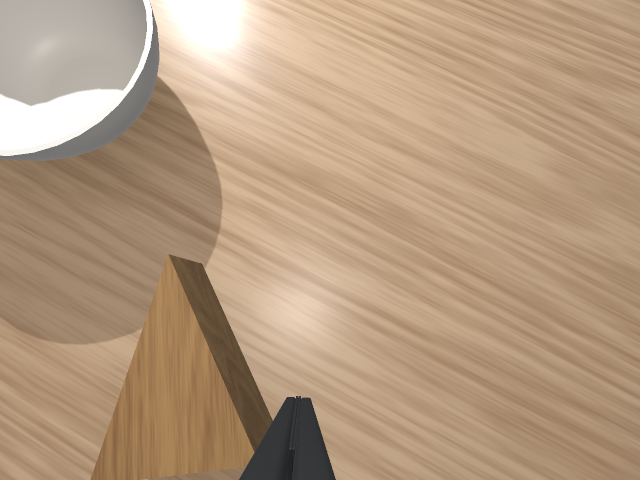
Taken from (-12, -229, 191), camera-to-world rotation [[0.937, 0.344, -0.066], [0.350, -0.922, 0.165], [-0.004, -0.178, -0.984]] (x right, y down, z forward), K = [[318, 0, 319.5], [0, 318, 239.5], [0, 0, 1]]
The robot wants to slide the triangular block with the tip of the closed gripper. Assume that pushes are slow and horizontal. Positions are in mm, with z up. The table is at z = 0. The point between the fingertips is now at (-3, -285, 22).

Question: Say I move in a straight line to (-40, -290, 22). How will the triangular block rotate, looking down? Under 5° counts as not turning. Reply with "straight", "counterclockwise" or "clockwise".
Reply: clockwise
